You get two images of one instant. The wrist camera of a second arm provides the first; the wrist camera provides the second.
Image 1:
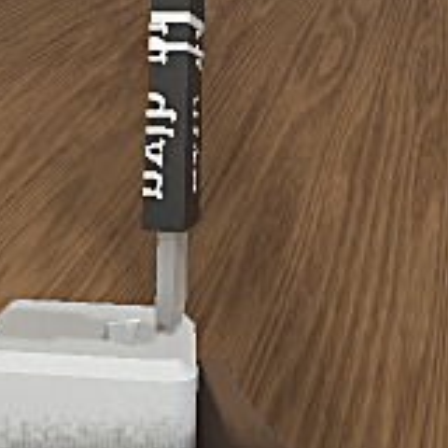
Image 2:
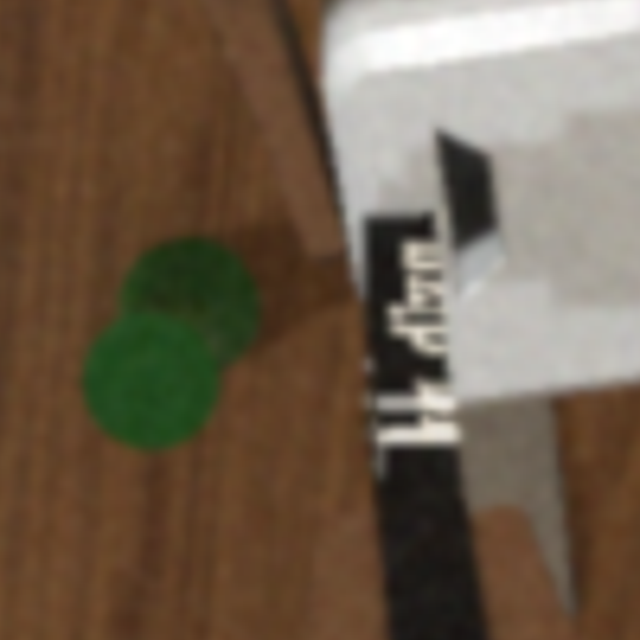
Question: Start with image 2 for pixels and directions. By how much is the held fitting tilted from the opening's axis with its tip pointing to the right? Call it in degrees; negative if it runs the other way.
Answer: 0
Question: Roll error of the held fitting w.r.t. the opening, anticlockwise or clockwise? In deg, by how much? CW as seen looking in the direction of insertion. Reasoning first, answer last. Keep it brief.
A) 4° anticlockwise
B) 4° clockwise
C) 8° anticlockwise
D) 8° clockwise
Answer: Across its tip, its midline runs from (377, 235) to (407, 235)
Matched to the opening, that would run from (377, 237) to (407, 233)
So it's rolled about 8° clockwise
Answer: D
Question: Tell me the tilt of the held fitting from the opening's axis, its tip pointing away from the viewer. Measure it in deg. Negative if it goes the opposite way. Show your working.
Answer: If it were straight, the held fitting would be seen about 28° from end-on
It's seen about 29° from end-on
Its tail end leans 29 - 28 = 1° away from the viewer, so its tip points toward the viewer
Answer: -1
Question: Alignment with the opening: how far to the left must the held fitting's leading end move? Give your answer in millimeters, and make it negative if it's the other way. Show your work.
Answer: Tip at (392, 235), opening at (472, 212)
Gap along the axis ≈ 2.4 mm
Pushed straight in, it lands at (391, 222)
Its miss has a component of 81.7 px to the left
Scale that way ≈ 11.93 px/mm
Offset = 81.7 / 11.93 = 6.8 mm
Answer: -6.8
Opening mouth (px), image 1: (120, 331)
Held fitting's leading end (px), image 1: (169, 317)
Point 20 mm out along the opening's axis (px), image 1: (123, 191)
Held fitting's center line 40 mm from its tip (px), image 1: (178, 33)
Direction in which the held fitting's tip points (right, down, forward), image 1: [-0.03, 1.00, 0.00]
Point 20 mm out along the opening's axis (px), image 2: (492, 333)
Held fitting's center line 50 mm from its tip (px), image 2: (425, 623)
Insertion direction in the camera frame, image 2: [-0.01, -0.35, 0.94]
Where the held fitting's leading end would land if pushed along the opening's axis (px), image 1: (169, 334)
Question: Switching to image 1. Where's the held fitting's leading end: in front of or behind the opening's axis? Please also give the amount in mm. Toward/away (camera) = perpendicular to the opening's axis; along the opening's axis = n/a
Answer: In front, 0.4 mm
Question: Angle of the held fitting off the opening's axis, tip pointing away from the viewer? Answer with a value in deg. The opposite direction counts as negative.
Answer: -1
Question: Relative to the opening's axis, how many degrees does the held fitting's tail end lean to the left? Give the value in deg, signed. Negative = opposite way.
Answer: 0
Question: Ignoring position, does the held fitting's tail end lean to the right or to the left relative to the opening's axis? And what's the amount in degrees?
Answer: 0°
